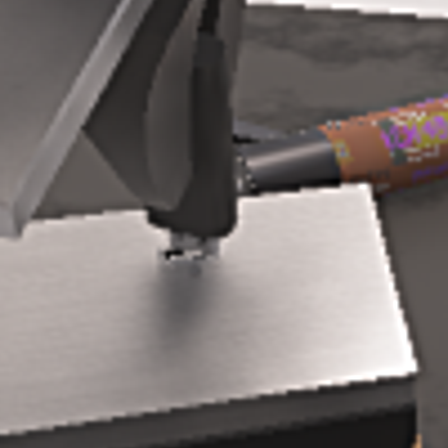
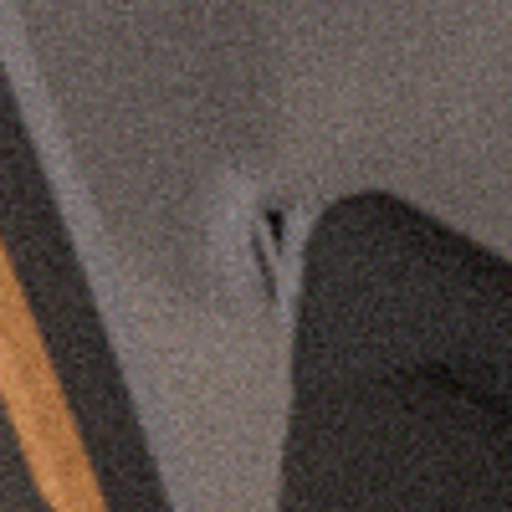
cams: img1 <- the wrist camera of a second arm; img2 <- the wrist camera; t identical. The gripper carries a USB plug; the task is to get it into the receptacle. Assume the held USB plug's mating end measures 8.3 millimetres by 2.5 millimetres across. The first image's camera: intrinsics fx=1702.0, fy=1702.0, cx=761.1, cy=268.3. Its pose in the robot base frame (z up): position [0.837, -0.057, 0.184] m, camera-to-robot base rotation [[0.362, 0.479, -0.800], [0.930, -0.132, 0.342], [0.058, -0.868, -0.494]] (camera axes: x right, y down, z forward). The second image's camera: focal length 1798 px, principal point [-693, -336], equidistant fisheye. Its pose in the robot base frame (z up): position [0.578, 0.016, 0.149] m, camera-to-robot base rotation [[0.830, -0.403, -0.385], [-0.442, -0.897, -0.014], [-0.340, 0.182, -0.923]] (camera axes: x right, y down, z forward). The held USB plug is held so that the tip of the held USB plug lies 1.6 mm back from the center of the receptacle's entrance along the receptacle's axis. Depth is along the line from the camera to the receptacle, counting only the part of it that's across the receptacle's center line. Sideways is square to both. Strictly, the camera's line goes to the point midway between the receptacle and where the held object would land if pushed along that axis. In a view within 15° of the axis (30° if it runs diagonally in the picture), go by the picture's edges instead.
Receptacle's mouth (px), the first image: [191, 251]
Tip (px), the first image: [194, 247]
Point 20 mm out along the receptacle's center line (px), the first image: [182, 169]
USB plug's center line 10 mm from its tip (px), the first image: [191, 206]
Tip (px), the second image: [294, 261]
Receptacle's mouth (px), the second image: [279, 265]
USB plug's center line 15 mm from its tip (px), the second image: [409, 343]
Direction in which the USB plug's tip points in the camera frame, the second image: [0.03, -0.03, 1.00]
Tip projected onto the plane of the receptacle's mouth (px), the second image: [283, 254]
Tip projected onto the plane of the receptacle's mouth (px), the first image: [195, 253]
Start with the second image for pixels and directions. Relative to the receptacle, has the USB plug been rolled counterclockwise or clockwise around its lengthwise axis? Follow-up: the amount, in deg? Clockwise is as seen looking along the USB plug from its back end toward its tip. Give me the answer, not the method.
Clockwise, 26°
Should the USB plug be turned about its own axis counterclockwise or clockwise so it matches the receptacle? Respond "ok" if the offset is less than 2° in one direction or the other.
Counterclockwise
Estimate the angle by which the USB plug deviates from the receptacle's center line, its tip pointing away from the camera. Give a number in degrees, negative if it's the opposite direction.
1
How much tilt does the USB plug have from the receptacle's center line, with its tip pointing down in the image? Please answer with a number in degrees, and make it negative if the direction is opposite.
0
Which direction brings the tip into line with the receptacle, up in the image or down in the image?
Down
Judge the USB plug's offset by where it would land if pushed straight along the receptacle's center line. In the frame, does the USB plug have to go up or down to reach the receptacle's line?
It has to go down in the frame.
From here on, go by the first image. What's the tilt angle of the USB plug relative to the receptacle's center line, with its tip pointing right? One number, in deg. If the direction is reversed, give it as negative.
0
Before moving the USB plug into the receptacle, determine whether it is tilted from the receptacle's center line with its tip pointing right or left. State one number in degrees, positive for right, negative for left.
0
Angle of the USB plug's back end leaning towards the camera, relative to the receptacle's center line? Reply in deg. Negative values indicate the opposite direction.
-1
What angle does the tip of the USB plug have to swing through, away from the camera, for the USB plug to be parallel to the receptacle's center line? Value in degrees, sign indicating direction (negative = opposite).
1
